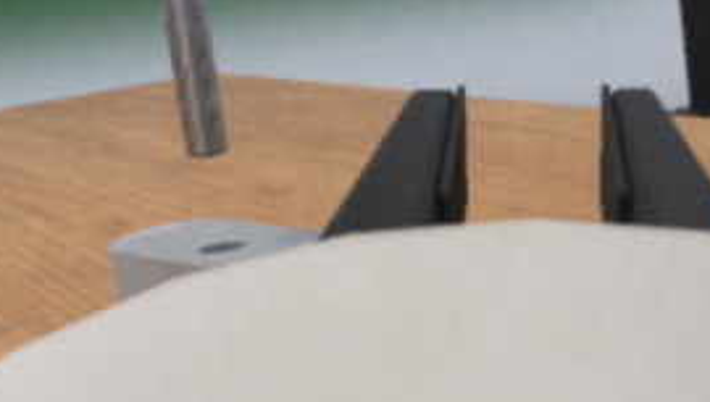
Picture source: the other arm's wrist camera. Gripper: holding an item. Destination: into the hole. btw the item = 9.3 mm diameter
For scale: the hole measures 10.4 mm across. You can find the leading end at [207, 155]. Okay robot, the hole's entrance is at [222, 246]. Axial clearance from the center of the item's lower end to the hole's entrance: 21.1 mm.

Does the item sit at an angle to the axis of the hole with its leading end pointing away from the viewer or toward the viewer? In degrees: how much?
0°
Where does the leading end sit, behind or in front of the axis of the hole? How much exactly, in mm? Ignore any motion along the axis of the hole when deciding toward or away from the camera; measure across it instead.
Can't tell exactly from this view: somewhere between 10.0 mm in front and 2.0 mm behind. A closer look or another angle would help.
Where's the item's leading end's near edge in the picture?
[208, 157]
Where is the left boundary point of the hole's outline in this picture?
[199, 250]
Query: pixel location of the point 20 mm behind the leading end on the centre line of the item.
[193, 66]
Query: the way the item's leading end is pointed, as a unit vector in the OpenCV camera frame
[0.12, 0.98, 0.17]
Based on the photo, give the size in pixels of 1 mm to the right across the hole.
4.6
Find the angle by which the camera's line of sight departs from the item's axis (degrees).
82
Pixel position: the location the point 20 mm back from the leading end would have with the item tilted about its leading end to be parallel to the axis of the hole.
[193, 66]
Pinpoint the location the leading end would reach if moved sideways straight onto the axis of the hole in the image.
[207, 155]
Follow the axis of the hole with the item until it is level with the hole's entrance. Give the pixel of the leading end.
[222, 246]
